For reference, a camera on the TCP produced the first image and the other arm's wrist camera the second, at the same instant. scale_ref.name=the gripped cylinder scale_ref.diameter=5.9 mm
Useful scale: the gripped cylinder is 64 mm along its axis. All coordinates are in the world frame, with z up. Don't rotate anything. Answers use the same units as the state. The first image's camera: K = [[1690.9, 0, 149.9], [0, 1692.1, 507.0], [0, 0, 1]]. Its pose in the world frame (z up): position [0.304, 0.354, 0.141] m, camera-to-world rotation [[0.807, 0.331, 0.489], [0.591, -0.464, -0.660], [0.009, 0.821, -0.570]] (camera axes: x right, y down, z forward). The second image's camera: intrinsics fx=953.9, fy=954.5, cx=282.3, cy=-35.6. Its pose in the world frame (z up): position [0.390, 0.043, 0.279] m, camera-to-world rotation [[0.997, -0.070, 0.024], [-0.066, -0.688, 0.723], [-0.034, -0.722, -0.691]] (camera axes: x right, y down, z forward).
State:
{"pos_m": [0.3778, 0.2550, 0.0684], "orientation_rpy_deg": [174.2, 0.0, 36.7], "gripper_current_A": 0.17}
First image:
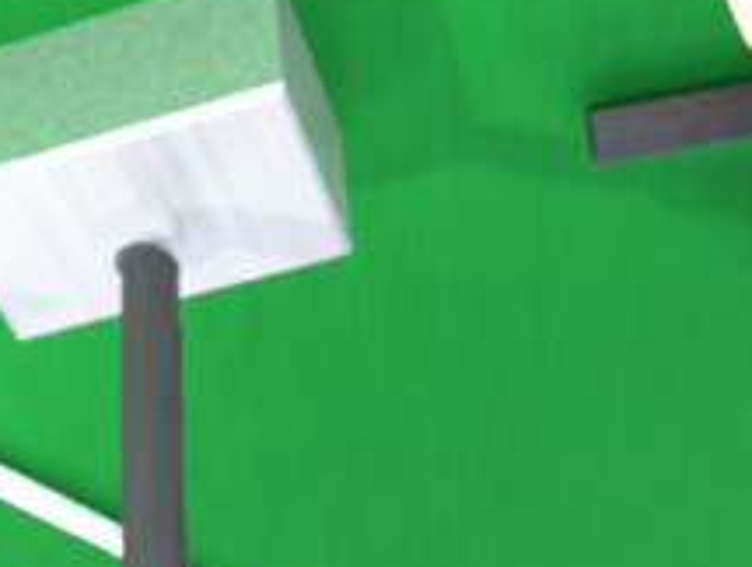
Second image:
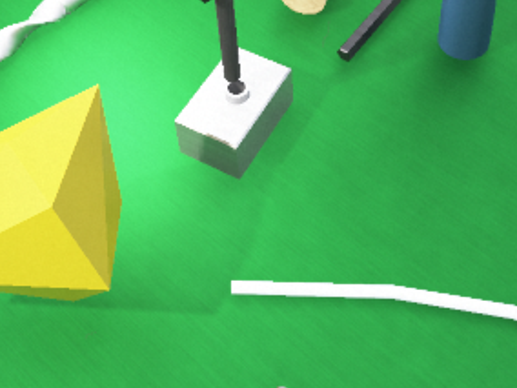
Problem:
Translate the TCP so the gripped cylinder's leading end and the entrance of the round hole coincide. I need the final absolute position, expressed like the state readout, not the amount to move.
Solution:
[0.3789, 0.2525, 0.0650]
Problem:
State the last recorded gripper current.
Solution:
0.17 A
